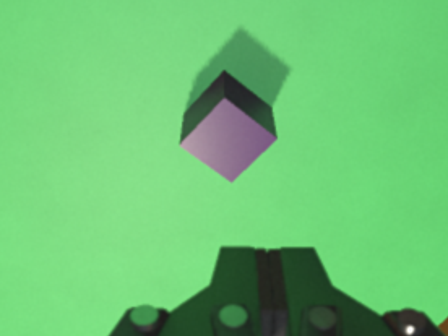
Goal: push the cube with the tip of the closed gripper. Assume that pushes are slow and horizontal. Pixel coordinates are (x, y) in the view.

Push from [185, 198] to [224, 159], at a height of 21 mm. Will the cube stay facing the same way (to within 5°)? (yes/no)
no
